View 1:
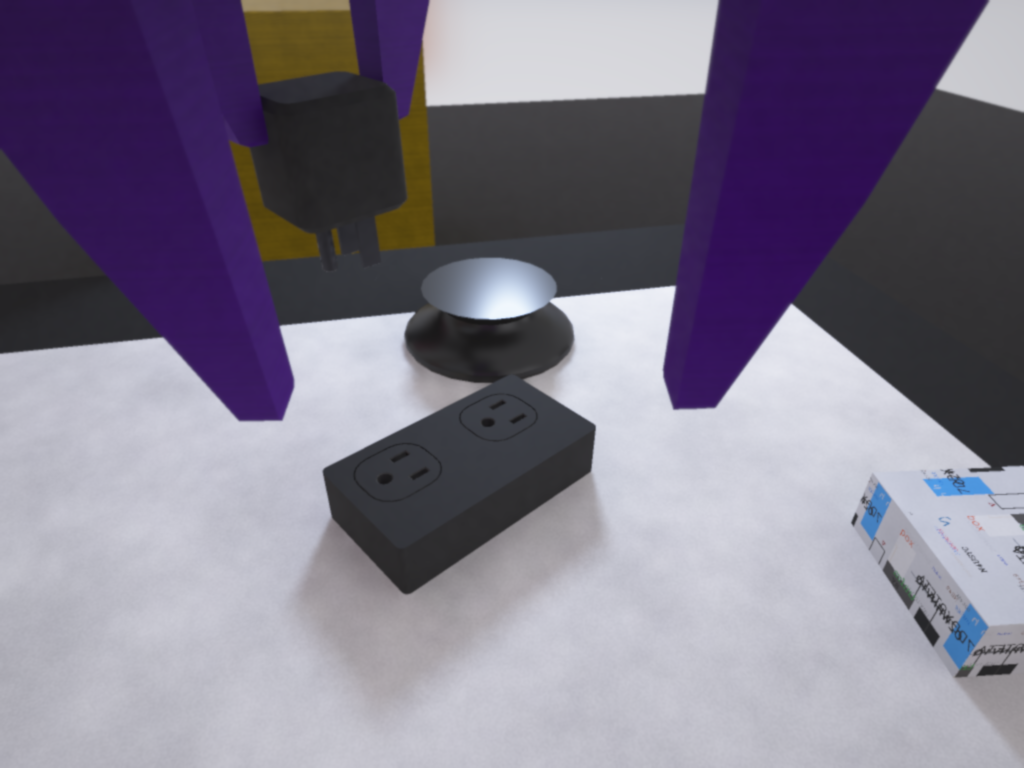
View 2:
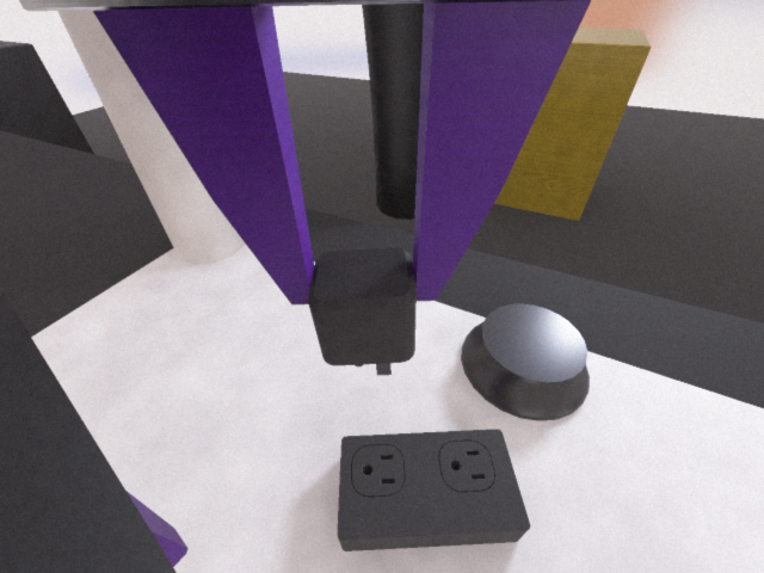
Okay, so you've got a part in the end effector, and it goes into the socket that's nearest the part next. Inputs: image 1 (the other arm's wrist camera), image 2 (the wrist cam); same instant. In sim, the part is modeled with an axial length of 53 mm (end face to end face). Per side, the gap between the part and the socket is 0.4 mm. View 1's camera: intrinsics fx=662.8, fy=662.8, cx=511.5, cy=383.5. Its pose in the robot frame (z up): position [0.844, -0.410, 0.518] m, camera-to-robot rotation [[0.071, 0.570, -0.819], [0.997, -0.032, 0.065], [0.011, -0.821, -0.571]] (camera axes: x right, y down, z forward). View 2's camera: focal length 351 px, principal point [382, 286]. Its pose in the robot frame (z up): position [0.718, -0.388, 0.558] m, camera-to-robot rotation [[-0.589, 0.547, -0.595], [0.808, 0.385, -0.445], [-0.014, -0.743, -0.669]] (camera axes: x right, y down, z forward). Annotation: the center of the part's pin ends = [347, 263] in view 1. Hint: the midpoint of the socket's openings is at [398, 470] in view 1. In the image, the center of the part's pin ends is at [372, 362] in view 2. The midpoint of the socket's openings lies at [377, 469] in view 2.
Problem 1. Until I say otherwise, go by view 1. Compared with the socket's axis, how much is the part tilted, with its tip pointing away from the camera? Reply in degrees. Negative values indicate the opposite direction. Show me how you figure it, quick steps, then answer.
If it were straight, the part would be seen about 66° from end-on
It's seen about 65° from end-on
Its back end leans 66 - 65 = 1° toward the camera, so its tip points away from the camera
=> +1

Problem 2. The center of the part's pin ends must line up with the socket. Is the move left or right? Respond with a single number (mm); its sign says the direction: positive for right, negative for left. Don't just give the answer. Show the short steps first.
Tip at [347, 263], socket at [398, 470]
Gap along the axis ≈ 77.9 mm
Pushed straight in, it lands at [373, 450]
Its miss has a component of 21.4 px left
Scale that way ≈ 2.7 px/mm
Offset = 21.4 / 2.7 = 7.9 mm
=> +7.9

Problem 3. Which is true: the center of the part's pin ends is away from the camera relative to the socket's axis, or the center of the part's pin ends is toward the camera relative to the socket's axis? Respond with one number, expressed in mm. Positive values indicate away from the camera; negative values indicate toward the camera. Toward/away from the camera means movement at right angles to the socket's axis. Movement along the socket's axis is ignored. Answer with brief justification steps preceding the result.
View 1: tip at [347, 263], socket at [398, 470]
View 2: tip at [372, 362], socket at [377, 469]
Let g be the gap along the axis, d the offset away from view 1's camera, and s the offset to the right in view 1
s ≈ -7.9 mm
In view 1 it looks 67.2 mm out along the axis: 0.75 g + 0.66 d + 0.01 s = 67.2
In view 2 it looks 0.1 mm across the axis (right is positive): 0.5 d + 0.86 s = 0.1
Solving: g = 77.6 mm, d = 13.8 mm
=> +13.8

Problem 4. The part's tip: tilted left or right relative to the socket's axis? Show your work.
Tip at [347, 263]
50 mm back along its center line: [317, 97]
If it were straight, that would be at [323, 96]
The difference has a component of 5.7 px left
At about 3.75 px/mm, that's 5.7 / 3.75 = 1.5 mm
Its back end leans asin(1.5 / 50) = 2° that way, so its tip points right
=> Right
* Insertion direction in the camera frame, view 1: [-0.01, 0.82, 0.57]
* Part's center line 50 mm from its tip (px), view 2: [362, 278]
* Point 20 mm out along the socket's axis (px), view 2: [377, 454]
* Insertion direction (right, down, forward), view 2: [0.01, 0.74, 0.67]
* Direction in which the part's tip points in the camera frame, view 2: [0.05, 0.74, 0.67]
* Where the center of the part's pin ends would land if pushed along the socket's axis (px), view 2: [376, 440]
